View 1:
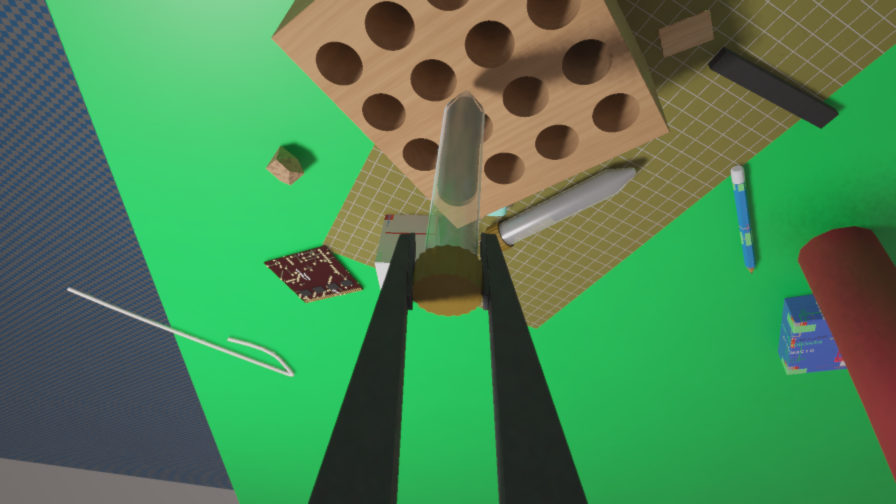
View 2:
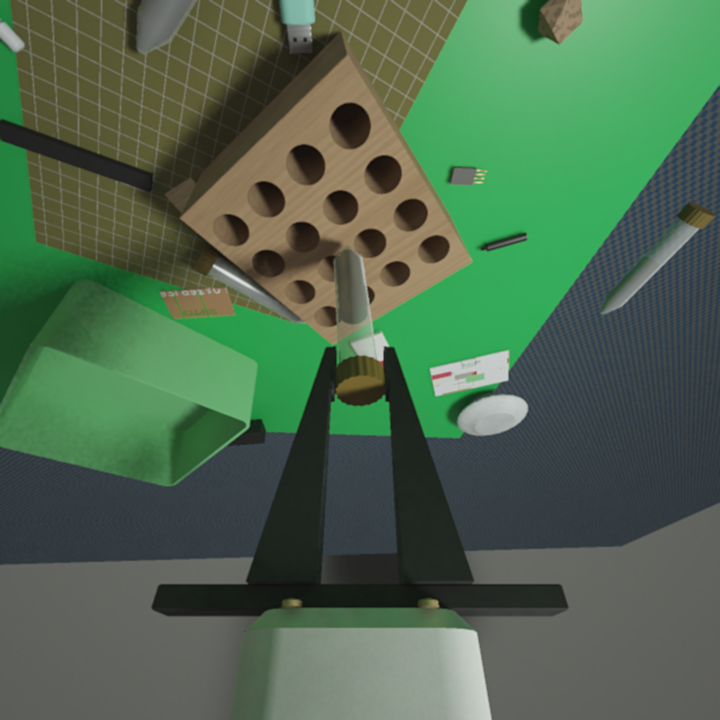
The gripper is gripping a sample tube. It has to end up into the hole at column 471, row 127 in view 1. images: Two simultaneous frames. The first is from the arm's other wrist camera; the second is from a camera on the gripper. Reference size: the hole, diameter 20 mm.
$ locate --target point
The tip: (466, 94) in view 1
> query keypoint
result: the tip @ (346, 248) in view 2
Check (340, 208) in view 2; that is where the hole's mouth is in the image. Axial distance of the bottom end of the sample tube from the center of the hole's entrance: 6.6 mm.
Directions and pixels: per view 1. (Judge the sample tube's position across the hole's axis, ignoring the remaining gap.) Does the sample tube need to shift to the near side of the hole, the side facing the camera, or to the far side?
far
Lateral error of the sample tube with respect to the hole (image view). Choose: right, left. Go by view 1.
Left
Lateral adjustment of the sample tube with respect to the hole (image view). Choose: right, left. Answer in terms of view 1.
Right
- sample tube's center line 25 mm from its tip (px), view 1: (462, 129)
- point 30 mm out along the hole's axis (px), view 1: (467, 170)
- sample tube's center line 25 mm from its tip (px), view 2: (349, 273)
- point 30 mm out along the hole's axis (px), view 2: (343, 236)
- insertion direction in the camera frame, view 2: [-0.08, -0.74, 0.67]
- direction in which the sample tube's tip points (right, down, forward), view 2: [-0.08, -0.74, 0.67]
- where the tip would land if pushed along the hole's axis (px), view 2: (346, 242)
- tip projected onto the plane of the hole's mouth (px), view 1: (467, 86)
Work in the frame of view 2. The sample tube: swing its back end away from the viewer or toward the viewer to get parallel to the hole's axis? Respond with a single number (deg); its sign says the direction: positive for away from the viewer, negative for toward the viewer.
0
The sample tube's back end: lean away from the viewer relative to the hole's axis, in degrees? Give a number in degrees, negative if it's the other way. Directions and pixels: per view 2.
0
